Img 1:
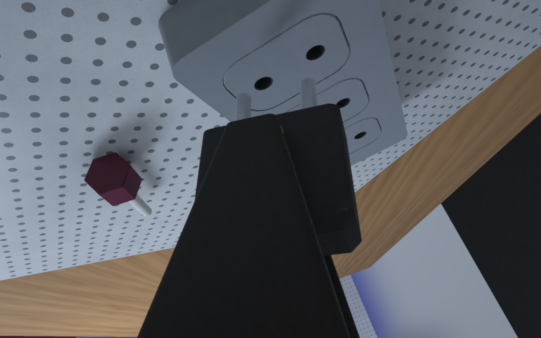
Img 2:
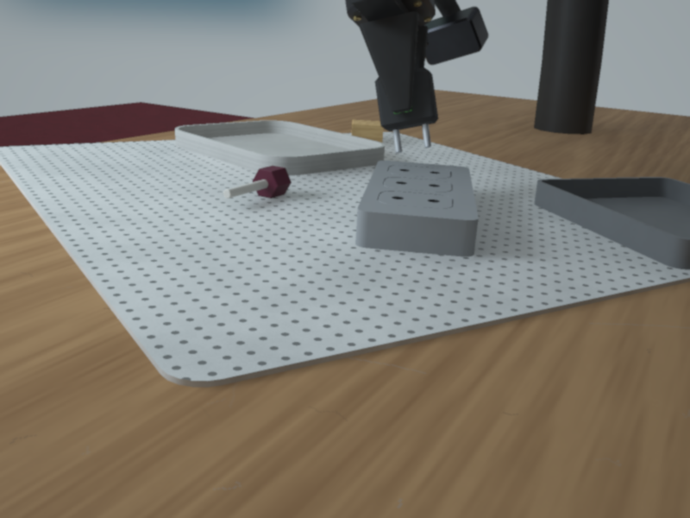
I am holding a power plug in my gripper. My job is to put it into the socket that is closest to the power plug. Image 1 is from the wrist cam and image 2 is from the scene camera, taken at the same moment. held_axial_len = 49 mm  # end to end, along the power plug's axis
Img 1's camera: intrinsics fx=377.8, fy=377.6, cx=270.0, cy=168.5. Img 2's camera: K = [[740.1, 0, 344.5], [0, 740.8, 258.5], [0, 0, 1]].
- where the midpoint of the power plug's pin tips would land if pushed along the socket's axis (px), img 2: (412, 167)
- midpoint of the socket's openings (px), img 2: (419, 171)
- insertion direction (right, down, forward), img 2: [-0.06, 0.95, 0.32]
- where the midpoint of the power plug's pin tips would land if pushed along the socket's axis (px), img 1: (262, 60)
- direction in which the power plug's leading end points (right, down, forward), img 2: [0.14, 0.99, 0.00]
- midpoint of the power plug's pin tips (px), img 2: (413, 150)
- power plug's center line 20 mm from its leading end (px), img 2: (409, 118)
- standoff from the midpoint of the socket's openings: 11.4 mm
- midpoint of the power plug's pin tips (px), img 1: (275, 90)
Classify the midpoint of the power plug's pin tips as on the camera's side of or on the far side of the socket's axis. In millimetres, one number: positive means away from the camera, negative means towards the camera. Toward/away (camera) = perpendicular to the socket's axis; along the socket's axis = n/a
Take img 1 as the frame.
-9.2
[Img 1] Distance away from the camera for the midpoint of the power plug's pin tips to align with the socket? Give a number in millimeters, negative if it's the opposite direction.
9.2
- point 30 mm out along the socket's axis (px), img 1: (325, 146)
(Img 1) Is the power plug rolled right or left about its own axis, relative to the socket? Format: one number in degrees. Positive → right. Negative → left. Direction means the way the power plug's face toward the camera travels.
9
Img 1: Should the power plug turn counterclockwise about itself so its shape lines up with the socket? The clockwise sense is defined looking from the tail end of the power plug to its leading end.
yes
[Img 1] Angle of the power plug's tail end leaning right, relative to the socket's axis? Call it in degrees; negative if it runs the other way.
-15
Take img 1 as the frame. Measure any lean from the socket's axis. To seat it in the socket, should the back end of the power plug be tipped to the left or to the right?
right
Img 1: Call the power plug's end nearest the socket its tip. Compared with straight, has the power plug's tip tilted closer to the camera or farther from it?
Farther from the camera.
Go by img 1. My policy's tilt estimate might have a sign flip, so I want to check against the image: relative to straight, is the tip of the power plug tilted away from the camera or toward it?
The tip is tilted away from the camera.
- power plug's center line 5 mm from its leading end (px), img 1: (275, 102)
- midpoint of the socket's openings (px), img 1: (289, 68)
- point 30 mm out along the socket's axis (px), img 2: (423, 123)
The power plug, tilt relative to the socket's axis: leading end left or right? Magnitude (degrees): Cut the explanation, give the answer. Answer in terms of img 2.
right, 13 deg
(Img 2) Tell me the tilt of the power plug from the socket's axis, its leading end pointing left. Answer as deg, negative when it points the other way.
-13
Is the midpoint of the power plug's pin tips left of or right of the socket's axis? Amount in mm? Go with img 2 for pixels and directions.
left, 4.9 mm
